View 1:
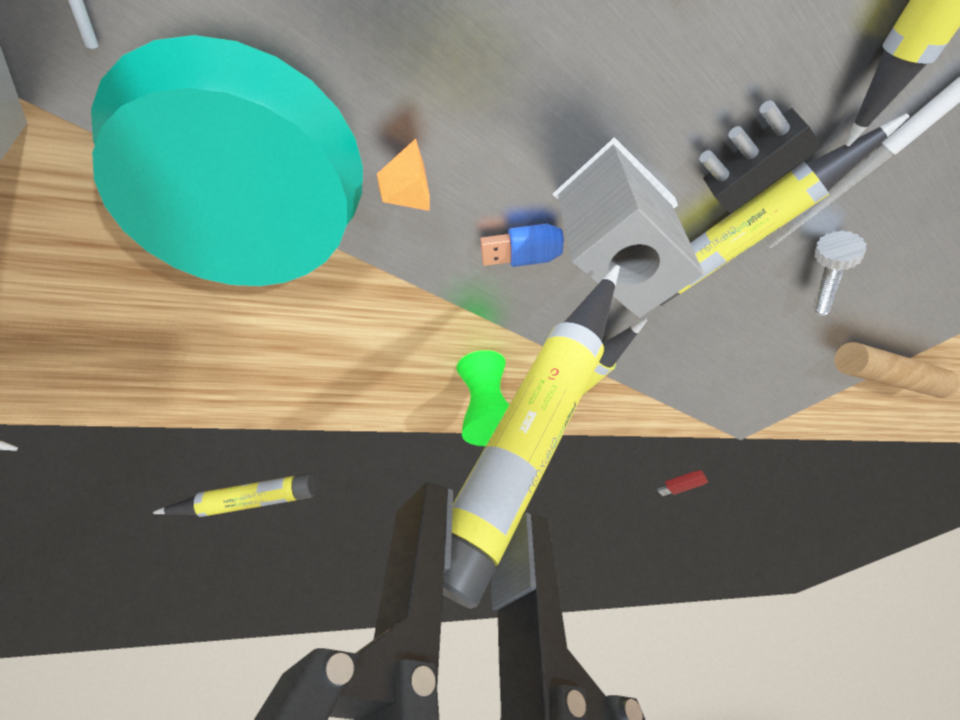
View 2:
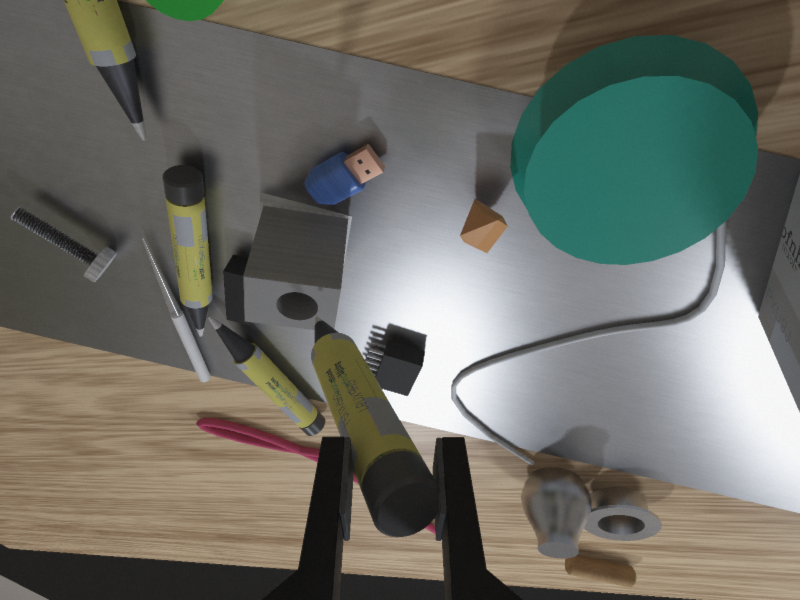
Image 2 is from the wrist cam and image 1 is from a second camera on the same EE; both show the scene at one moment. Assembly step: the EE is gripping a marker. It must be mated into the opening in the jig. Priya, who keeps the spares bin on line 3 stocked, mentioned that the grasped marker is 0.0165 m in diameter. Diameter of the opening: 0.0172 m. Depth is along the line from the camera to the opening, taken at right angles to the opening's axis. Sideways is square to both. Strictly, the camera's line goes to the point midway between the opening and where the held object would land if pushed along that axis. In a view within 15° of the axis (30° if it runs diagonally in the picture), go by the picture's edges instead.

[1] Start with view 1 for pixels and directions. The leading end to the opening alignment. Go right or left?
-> right
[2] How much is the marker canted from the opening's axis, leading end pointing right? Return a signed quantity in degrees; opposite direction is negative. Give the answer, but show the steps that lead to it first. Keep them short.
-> Leading end at (617, 267)
50 mm back along its center line: (554, 385)
If it were straight, that would be at (650, 382)
The difference has a component of 94.8 px left
At about 3.71 px/mm, that's 94.8 / 3.71 = 25.6 mm
Its tail end leans asin(25.6 / 50) = 31° that way, so its leading end points right
So: 31
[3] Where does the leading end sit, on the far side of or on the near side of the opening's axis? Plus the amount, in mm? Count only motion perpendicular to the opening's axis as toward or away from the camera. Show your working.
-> View 1: leading end at (617, 267), opening at (634, 265)
View 2: leading end at (317, 318), opening at (297, 306)
Let g be the gap along the axis, d the offset away from view 1's camera, and s the offset to the right in view 1
s ≈ -5.4 mm
In view 1 it looks -1.3 mm out along the axis: 0.64 g + 0.77 d + 0.02 s = -1.3
In view 2 it looks 3.4 mm out along the axis: 0.74 g - 0.23 d + 0.63 s = 3.4
Solving: g = 6.9 mm, d = -7.3 mm
So: 7.3 mm to the near side
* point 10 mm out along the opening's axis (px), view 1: (640, 283)
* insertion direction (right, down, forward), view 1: [0.00, -0.73, 0.69]
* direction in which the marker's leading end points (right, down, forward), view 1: [0.47, -0.75, 0.46]
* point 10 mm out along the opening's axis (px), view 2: (294, 324)
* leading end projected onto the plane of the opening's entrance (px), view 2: (318, 306)
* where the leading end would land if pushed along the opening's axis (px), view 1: (613, 254)
